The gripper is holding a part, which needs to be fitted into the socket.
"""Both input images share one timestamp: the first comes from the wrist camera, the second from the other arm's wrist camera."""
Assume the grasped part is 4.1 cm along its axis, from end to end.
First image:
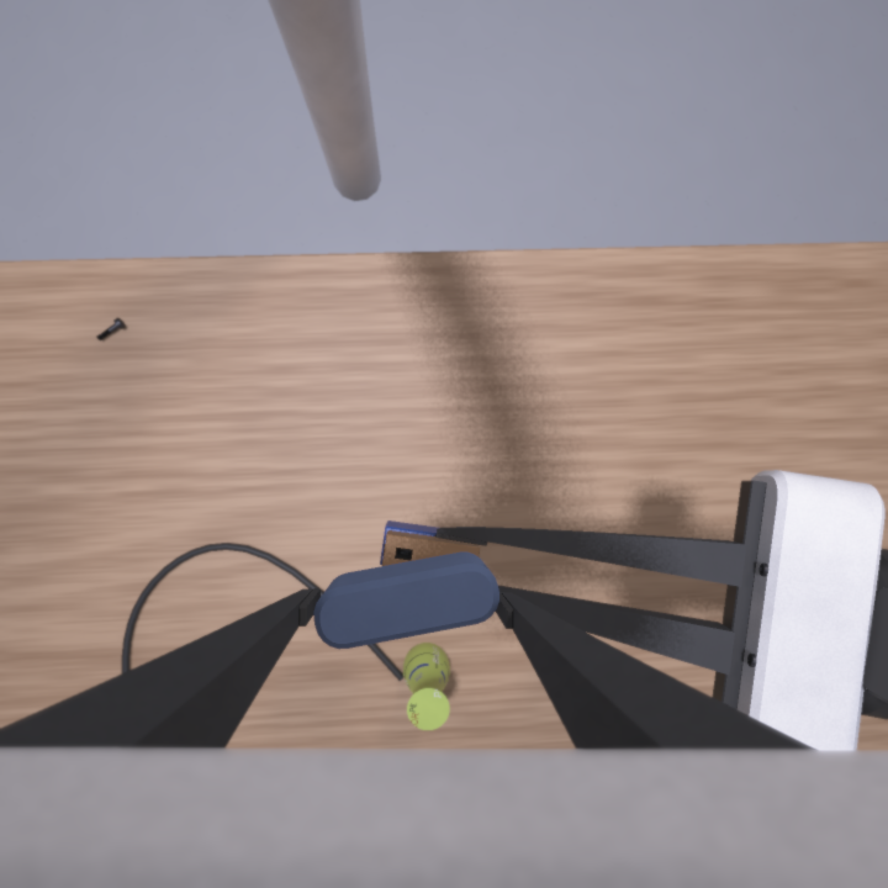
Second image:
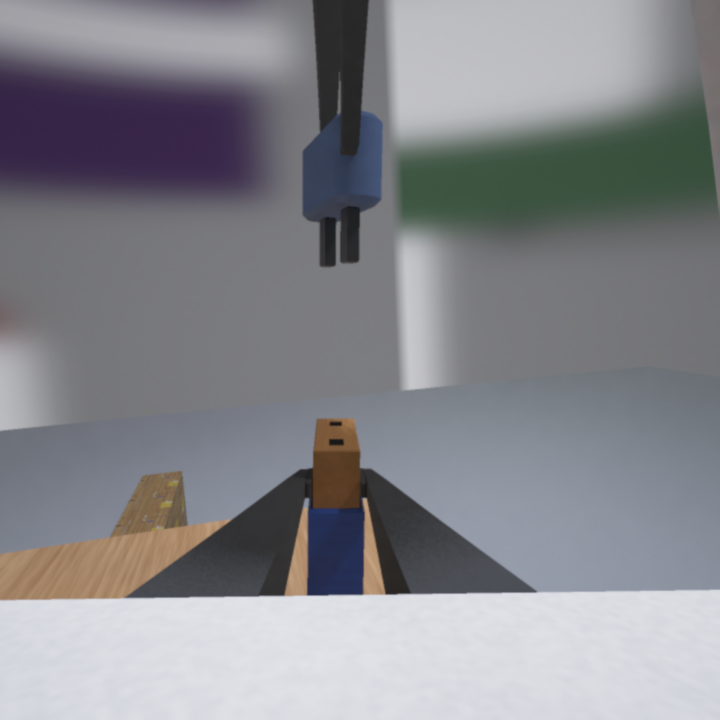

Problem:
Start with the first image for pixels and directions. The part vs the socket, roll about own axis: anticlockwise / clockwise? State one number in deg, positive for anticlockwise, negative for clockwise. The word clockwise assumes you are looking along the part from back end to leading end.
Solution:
18
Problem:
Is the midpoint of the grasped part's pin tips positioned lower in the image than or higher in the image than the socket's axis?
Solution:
Higher
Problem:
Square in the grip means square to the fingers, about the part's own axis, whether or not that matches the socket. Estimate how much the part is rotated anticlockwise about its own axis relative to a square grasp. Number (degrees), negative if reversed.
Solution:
11
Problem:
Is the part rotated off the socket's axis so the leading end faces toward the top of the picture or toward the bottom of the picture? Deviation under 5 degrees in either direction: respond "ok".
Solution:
ok
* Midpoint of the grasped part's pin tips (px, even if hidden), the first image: (408, 577)
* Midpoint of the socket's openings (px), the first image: (431, 557)
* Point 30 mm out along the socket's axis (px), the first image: (434, 569)
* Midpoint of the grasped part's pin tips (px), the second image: (337, 265)
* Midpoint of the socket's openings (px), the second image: (336, 432)
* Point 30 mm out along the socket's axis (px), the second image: (336, 339)
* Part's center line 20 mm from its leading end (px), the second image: (338, 202)
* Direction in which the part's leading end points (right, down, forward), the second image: [-0.02, 0.99, 0.12]
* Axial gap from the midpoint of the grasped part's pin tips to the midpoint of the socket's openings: 53.9 mm
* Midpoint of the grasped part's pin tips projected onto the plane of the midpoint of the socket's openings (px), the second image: (336, 425)
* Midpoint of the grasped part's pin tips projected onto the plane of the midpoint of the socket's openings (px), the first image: (408, 554)
